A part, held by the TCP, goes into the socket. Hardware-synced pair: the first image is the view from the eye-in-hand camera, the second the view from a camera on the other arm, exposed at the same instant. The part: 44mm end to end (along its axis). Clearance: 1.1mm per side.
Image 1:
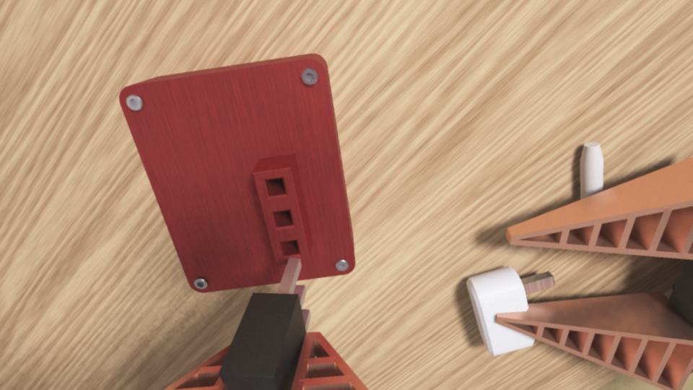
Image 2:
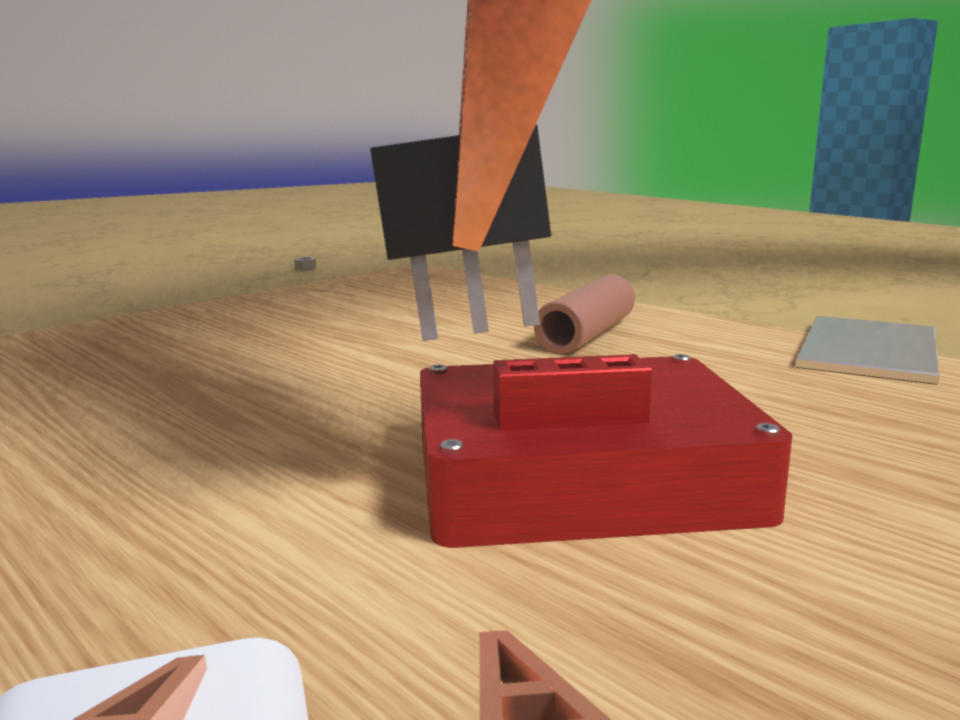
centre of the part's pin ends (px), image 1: [300, 288]
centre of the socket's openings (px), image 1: [282, 219]
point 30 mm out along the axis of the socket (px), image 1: [268, 272]
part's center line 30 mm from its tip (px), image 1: [277, 367]
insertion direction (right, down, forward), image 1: [-0.02, -0.42, 0.91]
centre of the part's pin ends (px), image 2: [481, 332]
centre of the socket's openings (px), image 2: [570, 363]
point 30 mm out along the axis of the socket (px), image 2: [573, 241]
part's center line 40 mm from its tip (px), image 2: [456, 159]
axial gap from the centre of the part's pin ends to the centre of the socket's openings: 10 mm
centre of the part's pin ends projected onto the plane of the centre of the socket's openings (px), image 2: [481, 371]
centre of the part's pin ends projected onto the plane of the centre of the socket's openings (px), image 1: [302, 271]
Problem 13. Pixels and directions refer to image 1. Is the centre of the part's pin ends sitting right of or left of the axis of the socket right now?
right
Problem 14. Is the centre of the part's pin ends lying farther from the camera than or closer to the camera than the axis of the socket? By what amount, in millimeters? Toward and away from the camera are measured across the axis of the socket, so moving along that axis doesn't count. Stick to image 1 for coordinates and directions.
farther, 20 mm
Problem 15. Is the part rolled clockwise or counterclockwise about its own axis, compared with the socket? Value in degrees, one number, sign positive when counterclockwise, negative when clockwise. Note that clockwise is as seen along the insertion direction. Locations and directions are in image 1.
-4
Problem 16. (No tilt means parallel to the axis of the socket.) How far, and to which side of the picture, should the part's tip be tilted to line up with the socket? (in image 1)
6° to the left
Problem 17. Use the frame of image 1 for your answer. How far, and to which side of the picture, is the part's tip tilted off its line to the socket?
6° to the right
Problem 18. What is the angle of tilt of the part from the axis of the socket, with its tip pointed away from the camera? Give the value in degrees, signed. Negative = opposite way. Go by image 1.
-9
